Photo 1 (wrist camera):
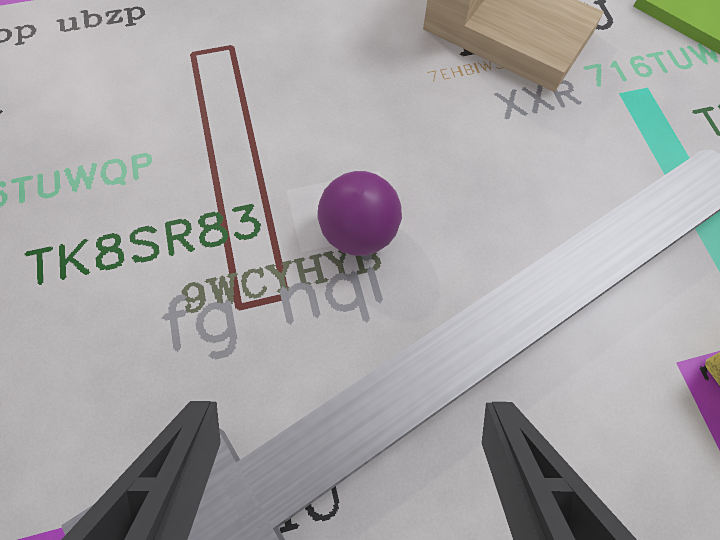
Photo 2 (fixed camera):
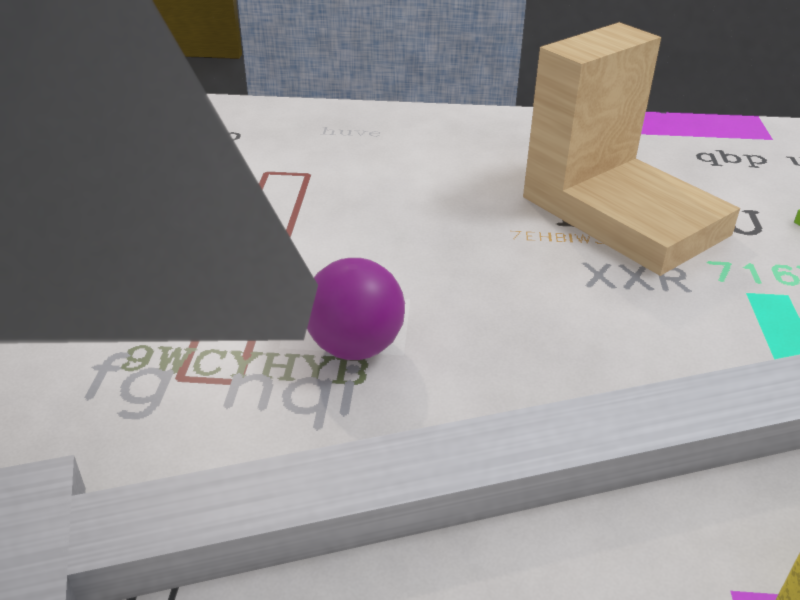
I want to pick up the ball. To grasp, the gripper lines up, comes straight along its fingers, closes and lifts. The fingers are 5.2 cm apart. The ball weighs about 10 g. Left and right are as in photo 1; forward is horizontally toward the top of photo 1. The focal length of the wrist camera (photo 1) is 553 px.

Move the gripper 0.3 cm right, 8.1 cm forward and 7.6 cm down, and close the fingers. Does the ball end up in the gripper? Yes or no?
Yes

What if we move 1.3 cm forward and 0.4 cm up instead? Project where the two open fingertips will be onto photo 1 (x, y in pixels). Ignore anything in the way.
[220, 351] and [482, 352]

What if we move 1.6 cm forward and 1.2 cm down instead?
[238, 357] and [465, 358]
